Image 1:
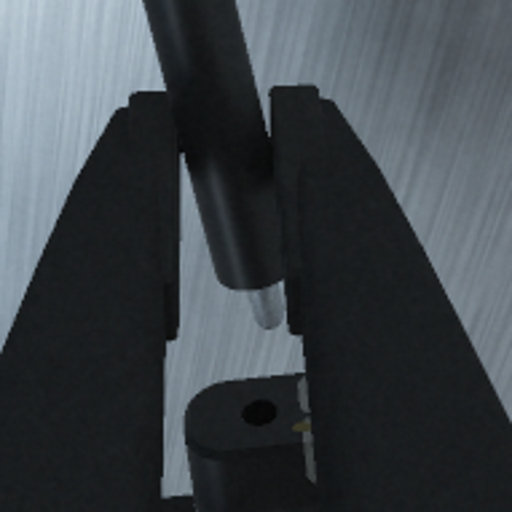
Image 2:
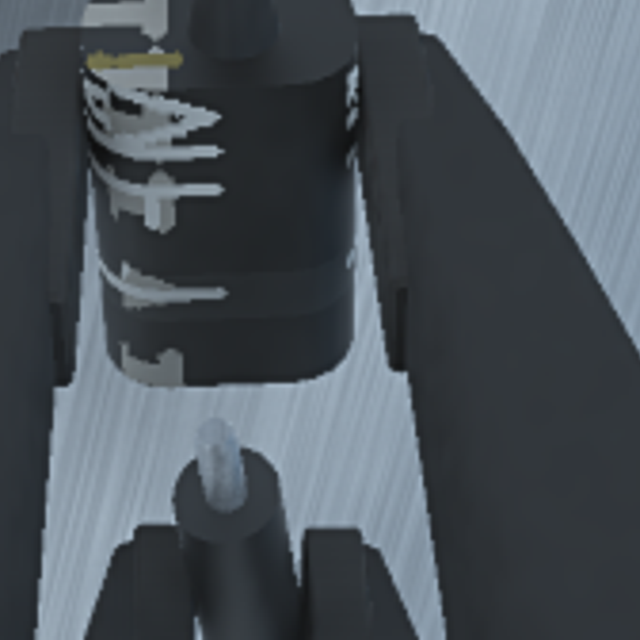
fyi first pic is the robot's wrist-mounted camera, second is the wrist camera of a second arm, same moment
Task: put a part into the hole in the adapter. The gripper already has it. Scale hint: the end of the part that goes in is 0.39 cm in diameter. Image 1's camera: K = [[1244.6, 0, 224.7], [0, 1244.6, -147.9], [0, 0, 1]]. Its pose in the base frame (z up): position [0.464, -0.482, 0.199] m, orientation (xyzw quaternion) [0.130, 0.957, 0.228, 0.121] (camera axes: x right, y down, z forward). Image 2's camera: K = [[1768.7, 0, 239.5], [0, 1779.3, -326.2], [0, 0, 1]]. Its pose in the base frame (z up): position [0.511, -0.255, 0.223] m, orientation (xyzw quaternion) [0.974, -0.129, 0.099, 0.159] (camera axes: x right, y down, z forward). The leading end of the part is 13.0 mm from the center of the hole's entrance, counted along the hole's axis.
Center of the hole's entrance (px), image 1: [259, 412]
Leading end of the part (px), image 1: [271, 321]
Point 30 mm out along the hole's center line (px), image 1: [231, 200]
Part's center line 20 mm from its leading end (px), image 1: [234, 179]
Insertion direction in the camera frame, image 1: [0.12, 0.96, 0.27]
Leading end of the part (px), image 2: [214, 431]
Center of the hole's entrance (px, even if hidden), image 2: [242, 327]
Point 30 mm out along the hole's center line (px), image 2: [249, 551]
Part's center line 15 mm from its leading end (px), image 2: [235, 540]
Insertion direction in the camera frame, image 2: [-0.02, -0.88, -0.48]
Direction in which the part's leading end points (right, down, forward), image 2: [-0.13, -0.88, -0.47]
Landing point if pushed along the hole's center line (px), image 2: [209, 329]
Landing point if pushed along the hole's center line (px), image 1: [282, 410]
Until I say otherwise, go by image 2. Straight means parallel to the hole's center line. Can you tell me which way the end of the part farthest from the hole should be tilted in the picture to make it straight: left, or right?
Left
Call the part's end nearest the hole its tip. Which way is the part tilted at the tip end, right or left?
Left
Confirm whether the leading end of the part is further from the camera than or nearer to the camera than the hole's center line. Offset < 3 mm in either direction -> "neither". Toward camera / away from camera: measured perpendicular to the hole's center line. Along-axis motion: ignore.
neither
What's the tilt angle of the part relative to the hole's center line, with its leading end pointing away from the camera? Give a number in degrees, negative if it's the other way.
1
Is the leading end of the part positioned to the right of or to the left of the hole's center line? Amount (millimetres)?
3 mm left
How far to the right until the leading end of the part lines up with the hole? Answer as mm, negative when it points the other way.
3
